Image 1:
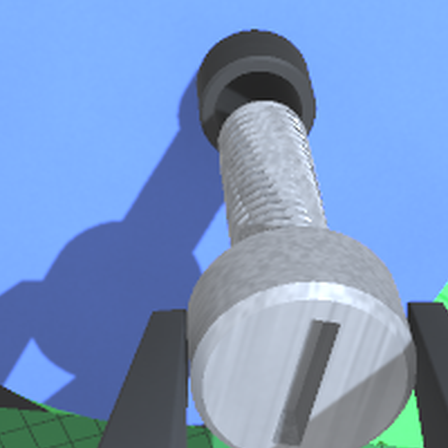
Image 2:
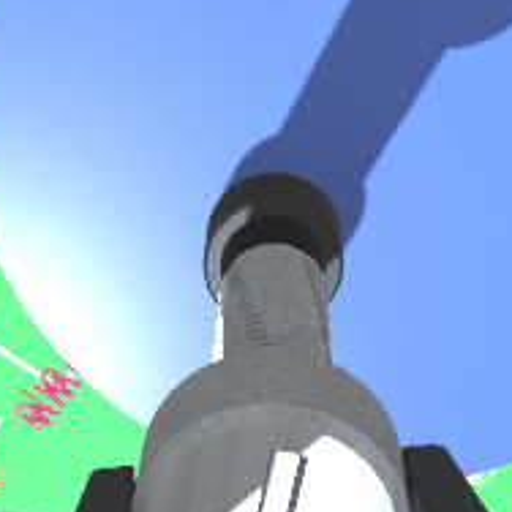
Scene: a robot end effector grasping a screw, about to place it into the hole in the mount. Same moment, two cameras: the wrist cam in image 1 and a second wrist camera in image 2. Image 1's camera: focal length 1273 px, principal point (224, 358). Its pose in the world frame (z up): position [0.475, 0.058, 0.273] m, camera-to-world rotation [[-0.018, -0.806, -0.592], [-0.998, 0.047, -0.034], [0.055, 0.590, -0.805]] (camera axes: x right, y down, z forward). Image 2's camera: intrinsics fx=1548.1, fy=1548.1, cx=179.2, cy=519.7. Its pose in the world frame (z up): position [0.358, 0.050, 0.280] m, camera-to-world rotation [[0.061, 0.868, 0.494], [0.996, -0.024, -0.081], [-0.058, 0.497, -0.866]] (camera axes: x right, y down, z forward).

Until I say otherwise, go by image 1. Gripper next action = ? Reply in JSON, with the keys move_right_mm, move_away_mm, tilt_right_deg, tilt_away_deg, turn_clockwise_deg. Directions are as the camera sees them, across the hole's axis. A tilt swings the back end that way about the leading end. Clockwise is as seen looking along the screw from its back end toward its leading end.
{"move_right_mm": 0.1, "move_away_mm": -0.1, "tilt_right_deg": 0, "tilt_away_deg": 0, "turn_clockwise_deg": 0}
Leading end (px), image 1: (262, 139)
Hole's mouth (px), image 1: (258, 112)
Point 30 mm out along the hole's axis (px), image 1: (282, 248)
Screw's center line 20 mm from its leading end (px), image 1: (278, 231)
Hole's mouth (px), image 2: (273, 266)
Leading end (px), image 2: (273, 291)
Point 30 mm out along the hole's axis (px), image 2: (271, 400)
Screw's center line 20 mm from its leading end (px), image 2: (272, 382)
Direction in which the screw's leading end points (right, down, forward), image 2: [0.06, -0.50, 0.87]
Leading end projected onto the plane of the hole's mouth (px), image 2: (273, 266)
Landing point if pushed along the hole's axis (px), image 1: (257, 113)
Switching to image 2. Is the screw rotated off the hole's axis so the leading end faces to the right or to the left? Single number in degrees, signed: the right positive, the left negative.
0
